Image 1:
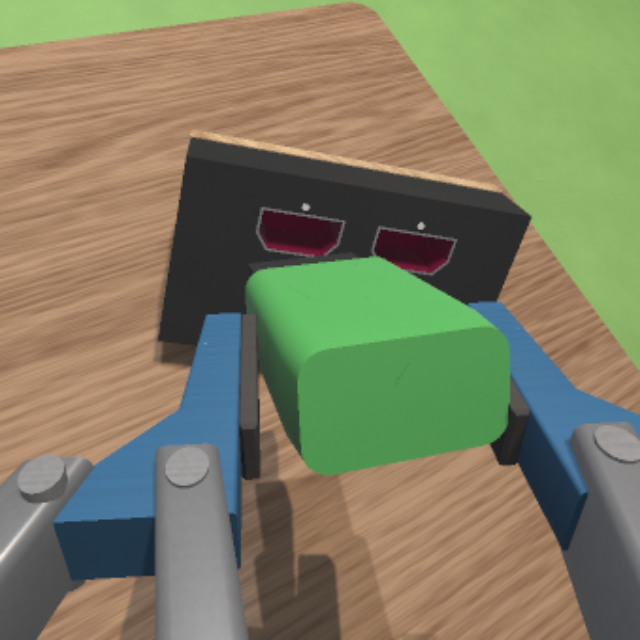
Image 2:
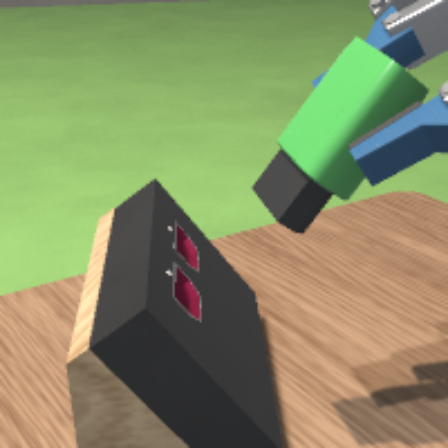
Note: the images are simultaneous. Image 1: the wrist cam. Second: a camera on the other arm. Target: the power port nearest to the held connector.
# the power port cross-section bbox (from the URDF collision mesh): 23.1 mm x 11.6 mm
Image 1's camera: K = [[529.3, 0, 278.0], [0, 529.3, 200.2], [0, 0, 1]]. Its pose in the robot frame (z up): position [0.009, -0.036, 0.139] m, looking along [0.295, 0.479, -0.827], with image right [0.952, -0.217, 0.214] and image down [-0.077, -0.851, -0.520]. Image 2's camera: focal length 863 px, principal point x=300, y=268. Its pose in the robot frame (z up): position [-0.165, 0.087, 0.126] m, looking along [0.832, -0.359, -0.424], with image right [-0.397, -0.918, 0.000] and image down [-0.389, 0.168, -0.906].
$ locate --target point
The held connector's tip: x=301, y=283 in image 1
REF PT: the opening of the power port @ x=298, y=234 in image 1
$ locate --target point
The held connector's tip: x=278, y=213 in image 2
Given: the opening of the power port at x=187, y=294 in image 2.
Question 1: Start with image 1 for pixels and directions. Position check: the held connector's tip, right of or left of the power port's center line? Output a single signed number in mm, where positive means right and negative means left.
-2.1
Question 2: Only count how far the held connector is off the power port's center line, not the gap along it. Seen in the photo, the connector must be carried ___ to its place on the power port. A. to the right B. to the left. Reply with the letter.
A
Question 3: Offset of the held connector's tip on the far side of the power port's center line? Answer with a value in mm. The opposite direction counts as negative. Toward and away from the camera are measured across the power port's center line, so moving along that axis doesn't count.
-7.3
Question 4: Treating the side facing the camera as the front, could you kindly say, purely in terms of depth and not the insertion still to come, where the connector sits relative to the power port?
In front of it
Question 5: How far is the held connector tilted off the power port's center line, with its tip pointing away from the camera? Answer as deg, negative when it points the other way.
13
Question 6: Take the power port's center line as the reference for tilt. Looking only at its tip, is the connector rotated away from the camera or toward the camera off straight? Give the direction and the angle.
Away from the camera, 13°
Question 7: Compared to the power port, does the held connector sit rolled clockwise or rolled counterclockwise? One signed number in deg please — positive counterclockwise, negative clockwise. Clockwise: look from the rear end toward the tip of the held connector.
13
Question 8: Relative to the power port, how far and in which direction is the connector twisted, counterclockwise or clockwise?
It's twisted 13° counterclockwise.
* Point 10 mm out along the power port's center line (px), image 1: x=303, y=250
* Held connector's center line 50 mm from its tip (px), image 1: x=402, y=392
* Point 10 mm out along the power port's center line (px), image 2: x=214, y=275
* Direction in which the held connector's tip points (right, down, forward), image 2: [-0.60, 0.78, 0.20]
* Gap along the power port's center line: 37.2 mm
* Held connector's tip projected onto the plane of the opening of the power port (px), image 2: x=175, y=288
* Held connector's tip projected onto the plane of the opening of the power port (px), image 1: x=285, y=213
